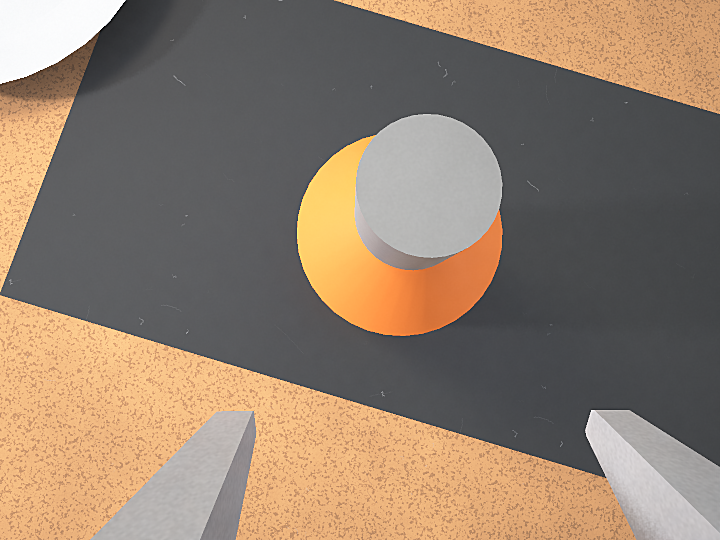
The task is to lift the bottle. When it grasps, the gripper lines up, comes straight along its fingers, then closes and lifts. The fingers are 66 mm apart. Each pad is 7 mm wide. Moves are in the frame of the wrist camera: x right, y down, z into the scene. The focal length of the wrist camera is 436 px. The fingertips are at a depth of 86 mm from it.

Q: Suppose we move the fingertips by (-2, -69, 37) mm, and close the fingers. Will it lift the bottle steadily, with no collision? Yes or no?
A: Yes

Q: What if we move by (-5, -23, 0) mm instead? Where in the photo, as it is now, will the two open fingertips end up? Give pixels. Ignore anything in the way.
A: (230, 303) and (562, 303)

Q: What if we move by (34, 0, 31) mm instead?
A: (411, 381) and (655, 381)

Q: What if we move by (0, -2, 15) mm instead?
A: (270, 388) and (554, 388)

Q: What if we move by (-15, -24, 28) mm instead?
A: (221, 293) and (474, 293)

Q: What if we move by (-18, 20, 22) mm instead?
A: (205, 472) and (471, 470)

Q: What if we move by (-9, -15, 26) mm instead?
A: (242, 326) and (499, 326)

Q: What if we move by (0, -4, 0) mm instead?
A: (255, 399) and (588, 398)
